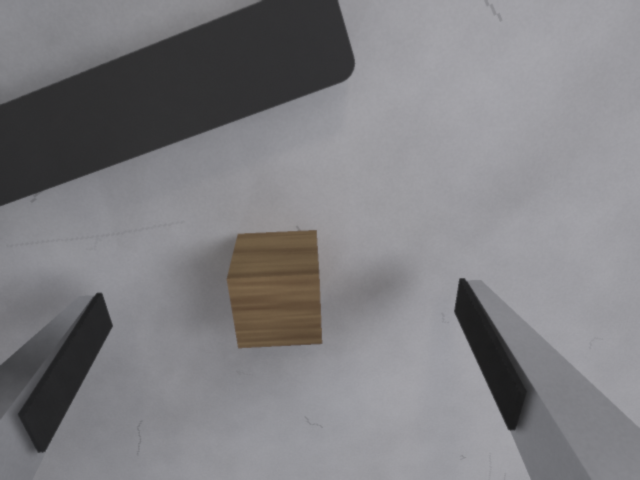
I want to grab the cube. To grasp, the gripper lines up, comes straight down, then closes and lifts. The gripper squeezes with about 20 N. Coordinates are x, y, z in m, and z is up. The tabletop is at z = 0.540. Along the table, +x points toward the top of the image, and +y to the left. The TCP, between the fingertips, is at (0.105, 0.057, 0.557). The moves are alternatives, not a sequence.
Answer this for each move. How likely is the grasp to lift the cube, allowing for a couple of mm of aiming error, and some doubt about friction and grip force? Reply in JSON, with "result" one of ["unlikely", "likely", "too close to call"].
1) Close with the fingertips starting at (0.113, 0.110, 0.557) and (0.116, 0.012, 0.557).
{"result": "likely"}
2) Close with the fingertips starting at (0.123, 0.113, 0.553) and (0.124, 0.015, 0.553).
{"result": "unlikely"}
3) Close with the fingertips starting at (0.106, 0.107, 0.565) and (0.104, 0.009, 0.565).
{"result": "too close to call"}
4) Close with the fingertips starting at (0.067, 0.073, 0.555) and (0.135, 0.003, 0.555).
{"result": "unlikely"}
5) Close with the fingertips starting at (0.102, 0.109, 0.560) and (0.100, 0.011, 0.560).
{"result": "likely"}
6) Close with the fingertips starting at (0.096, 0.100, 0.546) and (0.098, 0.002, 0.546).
{"result": "likely"}
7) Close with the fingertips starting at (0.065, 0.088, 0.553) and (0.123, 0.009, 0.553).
{"result": "unlikely"}
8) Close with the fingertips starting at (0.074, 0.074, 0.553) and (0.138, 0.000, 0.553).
{"result": "unlikely"}
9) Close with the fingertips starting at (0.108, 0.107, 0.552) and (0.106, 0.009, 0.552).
{"result": "likely"}
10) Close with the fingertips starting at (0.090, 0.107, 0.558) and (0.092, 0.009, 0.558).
{"result": "likely"}
